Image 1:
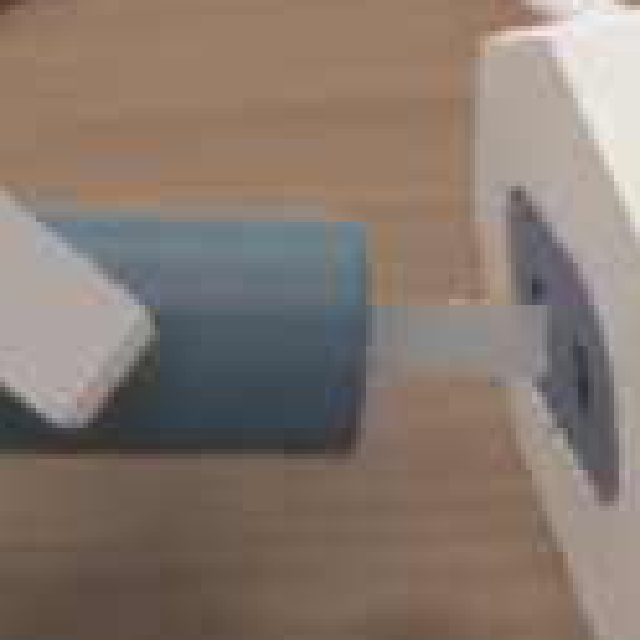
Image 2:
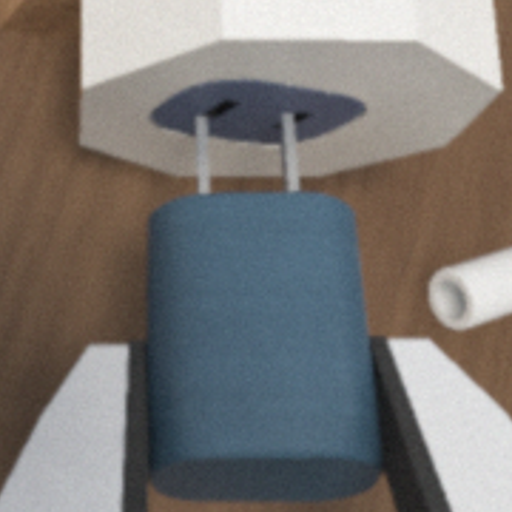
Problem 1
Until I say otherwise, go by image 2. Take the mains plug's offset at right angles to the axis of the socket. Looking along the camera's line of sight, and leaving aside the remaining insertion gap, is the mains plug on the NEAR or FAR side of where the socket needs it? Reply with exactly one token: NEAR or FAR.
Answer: NEAR
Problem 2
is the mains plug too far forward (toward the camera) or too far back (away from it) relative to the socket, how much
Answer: too far forward, 1.1 mm
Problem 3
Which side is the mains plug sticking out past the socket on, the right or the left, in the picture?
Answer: left
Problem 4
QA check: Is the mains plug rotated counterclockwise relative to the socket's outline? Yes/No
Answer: Yes
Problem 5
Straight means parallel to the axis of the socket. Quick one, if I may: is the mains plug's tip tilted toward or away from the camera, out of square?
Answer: Away
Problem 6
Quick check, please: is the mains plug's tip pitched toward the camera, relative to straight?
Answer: No
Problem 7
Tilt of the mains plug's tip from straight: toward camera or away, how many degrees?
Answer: Away, 14°
